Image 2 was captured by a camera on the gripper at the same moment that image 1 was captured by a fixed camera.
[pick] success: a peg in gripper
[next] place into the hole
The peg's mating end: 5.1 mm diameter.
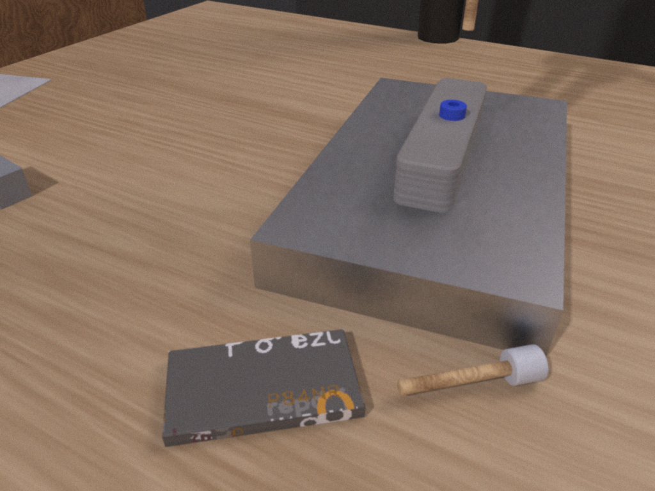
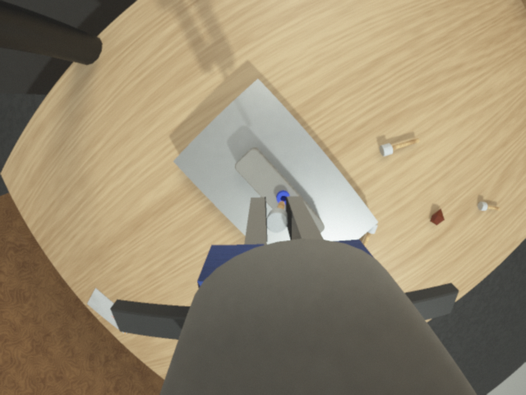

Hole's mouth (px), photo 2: (283, 198)
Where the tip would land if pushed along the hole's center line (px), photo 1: (457, 100)
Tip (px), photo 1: (468, 29)
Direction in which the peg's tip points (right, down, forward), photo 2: [0.13, -0.18, 0.97]
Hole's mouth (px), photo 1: (453, 104)
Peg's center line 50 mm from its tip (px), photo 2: (276, 221)
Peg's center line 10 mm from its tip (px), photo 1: (471, 5)
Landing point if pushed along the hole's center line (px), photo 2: (279, 193)
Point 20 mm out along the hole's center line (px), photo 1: (460, 62)
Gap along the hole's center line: 33 mm
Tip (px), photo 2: (281, 204)
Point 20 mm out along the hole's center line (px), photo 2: (284, 205)
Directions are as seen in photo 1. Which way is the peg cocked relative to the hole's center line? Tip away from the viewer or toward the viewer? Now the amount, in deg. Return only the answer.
Toward, 8°
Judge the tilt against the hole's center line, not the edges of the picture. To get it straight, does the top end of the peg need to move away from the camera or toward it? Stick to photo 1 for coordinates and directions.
Toward
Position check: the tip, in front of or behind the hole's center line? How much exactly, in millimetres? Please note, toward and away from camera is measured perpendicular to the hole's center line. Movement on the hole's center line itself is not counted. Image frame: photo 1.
Behind, 6 mm
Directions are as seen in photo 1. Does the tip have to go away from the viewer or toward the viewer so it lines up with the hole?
Toward
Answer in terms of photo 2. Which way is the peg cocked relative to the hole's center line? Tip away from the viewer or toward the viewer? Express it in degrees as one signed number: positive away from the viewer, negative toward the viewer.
6
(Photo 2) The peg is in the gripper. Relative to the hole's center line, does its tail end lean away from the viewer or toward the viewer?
Toward
